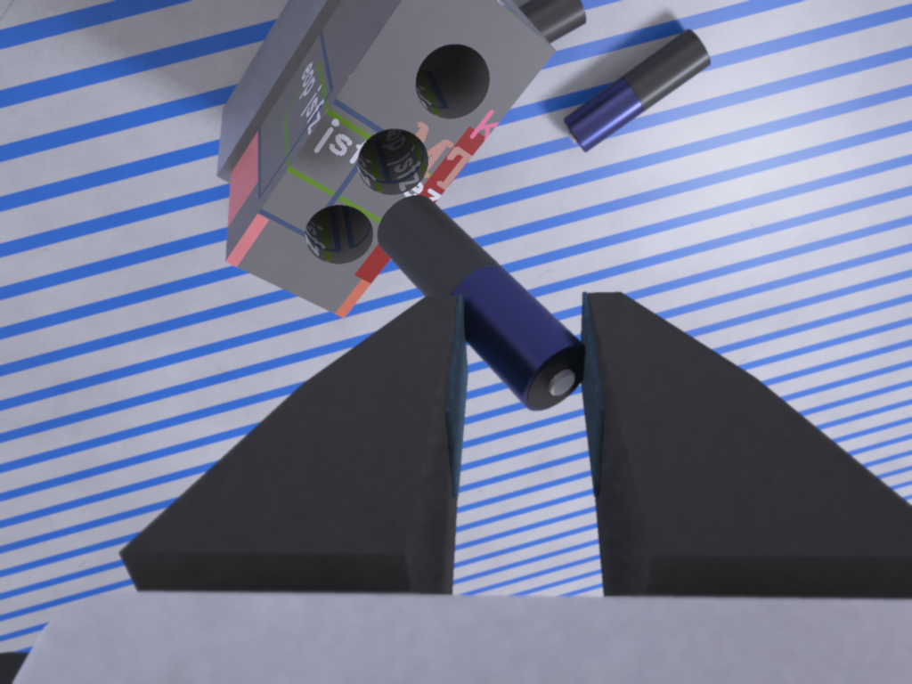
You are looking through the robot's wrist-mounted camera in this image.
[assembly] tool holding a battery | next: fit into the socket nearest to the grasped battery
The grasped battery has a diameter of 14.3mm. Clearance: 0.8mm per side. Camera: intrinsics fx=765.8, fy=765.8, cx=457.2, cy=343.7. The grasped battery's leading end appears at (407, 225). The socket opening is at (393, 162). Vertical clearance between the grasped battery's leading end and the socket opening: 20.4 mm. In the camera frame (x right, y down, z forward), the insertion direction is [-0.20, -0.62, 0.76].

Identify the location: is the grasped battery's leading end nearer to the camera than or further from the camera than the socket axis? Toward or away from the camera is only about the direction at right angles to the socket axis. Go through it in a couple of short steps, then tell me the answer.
Tip at (407, 225), socket at (393, 162)
Gap along the axis ≈ 20.4 mm
Pushed straight in, it lands at (393, 179)
Its miss has a component of 15.9 px further from the camera
Scale that way ≈ 4.11 px/mm
Offset = 15.9 / 4.11 = 3.9 mm
Final answer: Further

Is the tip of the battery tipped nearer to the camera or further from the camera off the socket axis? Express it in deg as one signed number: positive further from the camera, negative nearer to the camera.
-11

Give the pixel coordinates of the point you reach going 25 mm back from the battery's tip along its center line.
(475, 294)

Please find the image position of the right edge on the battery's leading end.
(436, 208)

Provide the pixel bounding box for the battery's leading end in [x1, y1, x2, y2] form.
[376, 193, 436, 254]

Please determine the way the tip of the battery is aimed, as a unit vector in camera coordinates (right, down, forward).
[-0.54, -0.61, 0.58]

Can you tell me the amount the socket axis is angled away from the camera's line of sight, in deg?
27

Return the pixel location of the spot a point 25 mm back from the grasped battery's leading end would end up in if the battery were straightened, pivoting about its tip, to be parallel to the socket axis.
(427, 295)
